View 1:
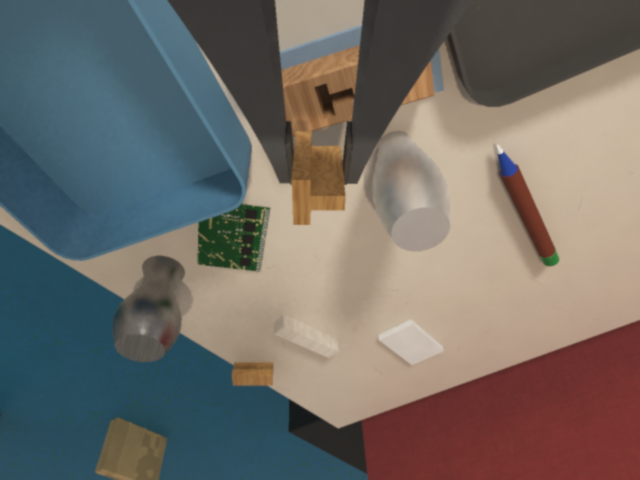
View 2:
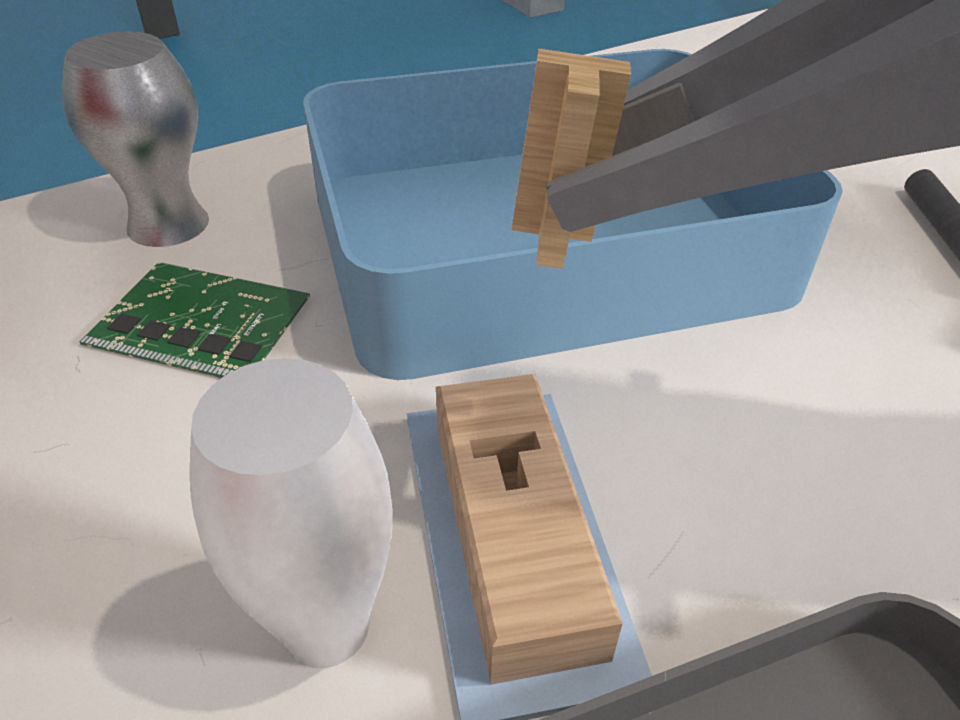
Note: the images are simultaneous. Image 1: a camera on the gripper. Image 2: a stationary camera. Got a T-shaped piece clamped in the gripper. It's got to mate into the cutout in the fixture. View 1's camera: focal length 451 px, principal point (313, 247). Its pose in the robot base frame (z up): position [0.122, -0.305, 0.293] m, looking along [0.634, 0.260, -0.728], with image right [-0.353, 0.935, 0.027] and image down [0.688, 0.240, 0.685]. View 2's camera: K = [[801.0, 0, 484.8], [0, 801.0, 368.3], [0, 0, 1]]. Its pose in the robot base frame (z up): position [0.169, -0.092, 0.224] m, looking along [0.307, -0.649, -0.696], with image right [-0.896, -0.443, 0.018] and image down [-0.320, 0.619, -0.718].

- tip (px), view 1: (318, 152)
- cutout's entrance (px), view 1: (336, 98)
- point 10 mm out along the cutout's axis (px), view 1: (337, 105)
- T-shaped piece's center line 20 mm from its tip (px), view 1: (318, 172)
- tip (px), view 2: (551, 243)
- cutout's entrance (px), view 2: (509, 461)
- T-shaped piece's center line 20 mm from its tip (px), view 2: (564, 175)
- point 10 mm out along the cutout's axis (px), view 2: (511, 440)
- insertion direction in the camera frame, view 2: [-0.02, 0.72, 0.70]
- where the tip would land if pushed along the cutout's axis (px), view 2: (534, 430)
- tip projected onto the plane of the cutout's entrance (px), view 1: (314, 87)
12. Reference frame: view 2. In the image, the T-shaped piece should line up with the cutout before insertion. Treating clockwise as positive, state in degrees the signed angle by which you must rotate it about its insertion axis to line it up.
-17.0°
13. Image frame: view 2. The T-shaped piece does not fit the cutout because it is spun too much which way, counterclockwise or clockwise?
clockwise
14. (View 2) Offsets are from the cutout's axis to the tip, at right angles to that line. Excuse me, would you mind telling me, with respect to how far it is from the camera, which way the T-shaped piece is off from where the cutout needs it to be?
Too far from the camera
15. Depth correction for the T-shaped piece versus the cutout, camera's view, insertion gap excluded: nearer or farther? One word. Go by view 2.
nearer
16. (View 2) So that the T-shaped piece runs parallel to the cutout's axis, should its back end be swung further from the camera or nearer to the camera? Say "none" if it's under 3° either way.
none
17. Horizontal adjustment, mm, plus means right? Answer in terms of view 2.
-7.0 mm
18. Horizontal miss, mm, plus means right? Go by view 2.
7.0 mm
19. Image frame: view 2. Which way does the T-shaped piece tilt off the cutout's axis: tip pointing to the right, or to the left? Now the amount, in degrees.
5.0° left
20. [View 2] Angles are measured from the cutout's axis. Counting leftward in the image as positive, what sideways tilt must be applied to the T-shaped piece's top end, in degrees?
5.0°
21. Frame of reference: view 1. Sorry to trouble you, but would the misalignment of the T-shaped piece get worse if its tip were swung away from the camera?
Yes
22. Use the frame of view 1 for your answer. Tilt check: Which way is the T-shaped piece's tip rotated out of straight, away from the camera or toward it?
The tip is rotated 5.2° away from the camera.
